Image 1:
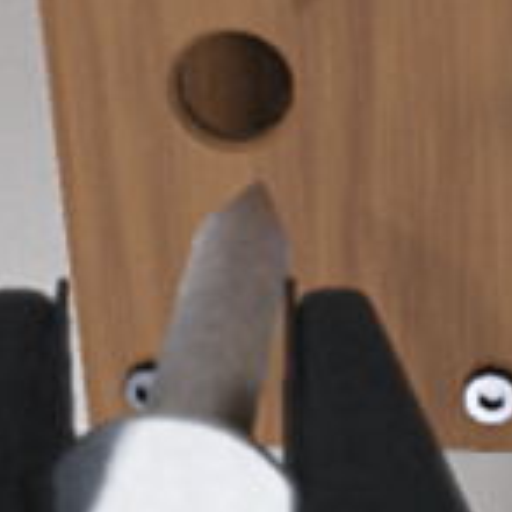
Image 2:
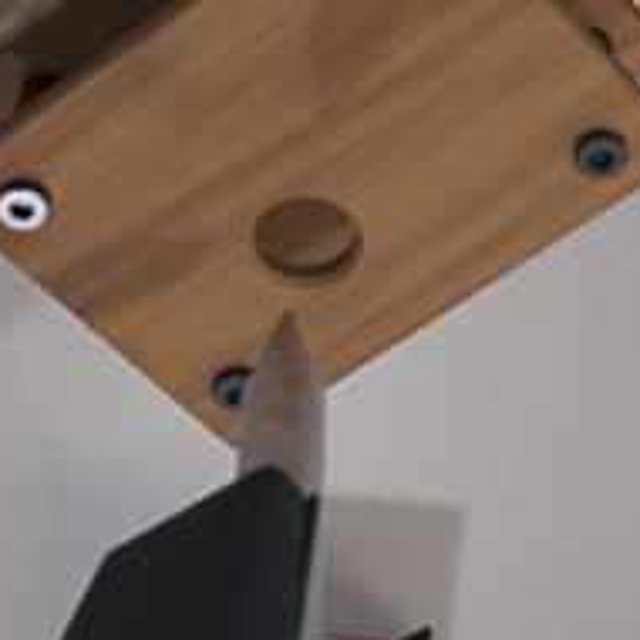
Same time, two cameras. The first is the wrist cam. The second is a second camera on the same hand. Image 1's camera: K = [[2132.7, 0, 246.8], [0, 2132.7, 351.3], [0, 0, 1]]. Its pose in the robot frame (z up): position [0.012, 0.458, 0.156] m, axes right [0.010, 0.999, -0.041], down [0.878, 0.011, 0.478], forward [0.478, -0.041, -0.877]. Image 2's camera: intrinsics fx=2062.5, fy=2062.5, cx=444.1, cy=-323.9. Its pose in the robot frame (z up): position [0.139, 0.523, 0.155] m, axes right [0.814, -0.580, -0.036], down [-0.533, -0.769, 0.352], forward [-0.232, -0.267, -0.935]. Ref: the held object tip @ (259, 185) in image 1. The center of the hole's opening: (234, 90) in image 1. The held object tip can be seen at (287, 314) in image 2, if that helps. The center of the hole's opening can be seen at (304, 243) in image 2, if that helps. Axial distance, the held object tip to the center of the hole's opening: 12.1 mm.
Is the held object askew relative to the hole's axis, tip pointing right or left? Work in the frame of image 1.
Left

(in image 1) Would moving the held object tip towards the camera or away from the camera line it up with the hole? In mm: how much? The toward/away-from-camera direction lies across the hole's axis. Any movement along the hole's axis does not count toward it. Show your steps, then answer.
Image 1: tip at (259, 185), hole at (234, 90)
Image 2: tip at (287, 314), hole at (304, 243)
Let g be the gap along the axis, d the offset away from image 1's camera, and s the offset to the right in image 1
s ≈ 3.9 mm
In image 1 it looks 5.0 mm out along the axis: 0.4 g + 0.91 d - 0.03 s = 5.0
In image 2 it looks 5.1 mm out along the axis: 0.66 g - 0.24 d - 0.71 s = 5.1
Solving: g = 12.0 mm, d = 0.3 mm
Final answer: Towards, 0.3 mm

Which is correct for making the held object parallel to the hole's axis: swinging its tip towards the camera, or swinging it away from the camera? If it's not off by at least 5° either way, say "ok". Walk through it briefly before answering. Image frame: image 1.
Tip at (259, 185)
30 mm back along its center line: (194, 437)
If it were straight, that would be at (175, 420)
The difference has a component of 9.0 px away from the camera
At about 15.97 px/mm, that's 9.0 / 15.97 = 0.6 mm
Its back end leans asin(0.6 / 30) = 1° that way, so its tip points towards the camera
Final answer: ok
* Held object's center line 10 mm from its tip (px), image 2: (283, 410)
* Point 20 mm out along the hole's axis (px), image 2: (296, 433)
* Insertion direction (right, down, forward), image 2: [-0.03, -0.43, 0.90]
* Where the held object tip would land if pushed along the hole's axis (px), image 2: (293, 205)
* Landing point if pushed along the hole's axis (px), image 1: (284, 114)
